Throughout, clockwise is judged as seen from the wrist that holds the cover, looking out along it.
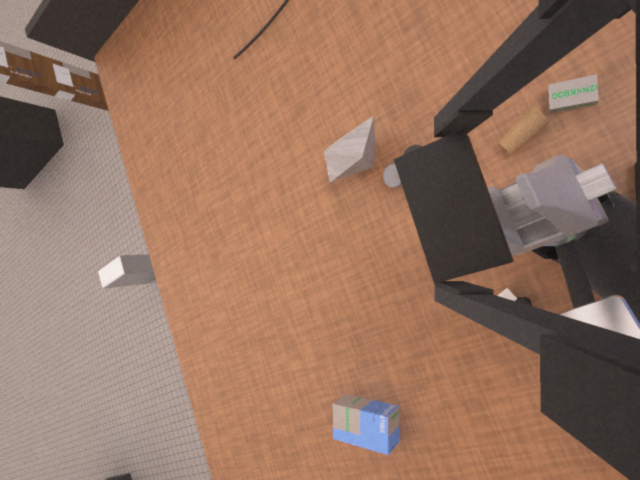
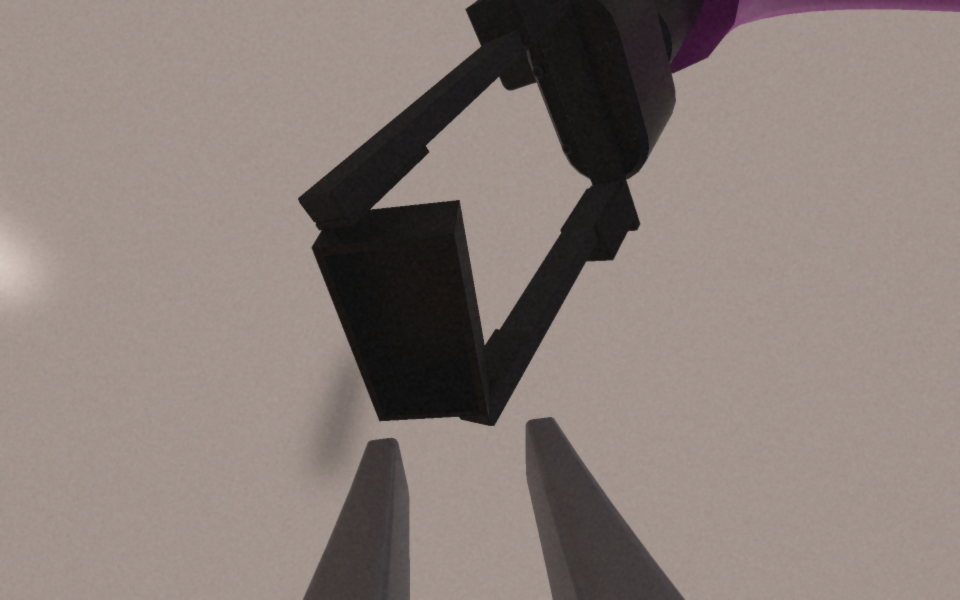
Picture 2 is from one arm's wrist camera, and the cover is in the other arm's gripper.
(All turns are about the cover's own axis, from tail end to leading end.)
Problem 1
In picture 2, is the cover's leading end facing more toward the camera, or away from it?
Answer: toward
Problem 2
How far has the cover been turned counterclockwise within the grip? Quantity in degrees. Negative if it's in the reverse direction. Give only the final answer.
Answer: +18
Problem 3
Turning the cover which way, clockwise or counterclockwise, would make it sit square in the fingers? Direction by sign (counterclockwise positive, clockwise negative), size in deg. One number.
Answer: -18
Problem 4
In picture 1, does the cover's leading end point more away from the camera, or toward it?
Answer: away
